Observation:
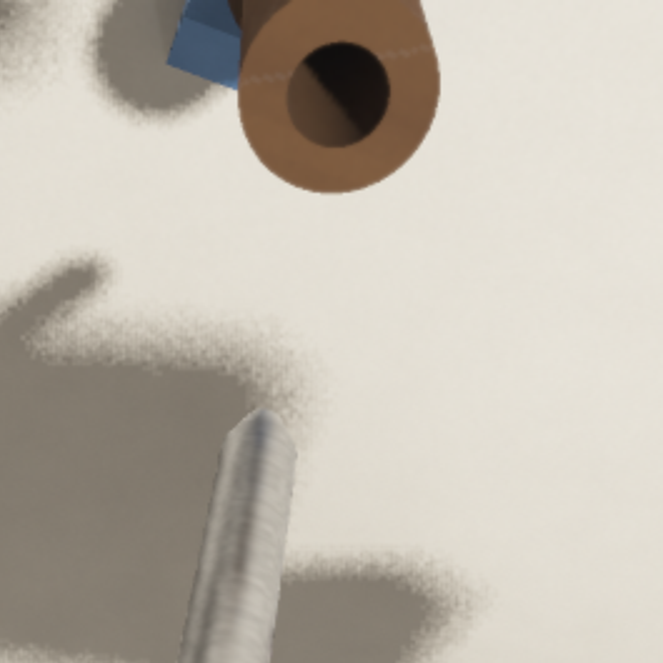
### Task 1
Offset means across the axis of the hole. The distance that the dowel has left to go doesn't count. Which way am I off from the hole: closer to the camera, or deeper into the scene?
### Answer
Deeper into the scene.

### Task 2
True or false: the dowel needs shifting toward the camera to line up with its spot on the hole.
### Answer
True

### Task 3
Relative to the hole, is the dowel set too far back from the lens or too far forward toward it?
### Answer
Too far back from the lens, 24 mm.

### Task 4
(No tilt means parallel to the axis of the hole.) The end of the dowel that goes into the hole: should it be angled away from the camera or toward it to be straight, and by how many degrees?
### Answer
Away from the camera, 3°

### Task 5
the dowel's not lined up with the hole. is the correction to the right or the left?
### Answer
to the right

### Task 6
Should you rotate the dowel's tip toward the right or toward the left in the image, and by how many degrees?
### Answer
Toward the left, 6°

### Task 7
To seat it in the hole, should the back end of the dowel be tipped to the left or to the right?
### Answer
right
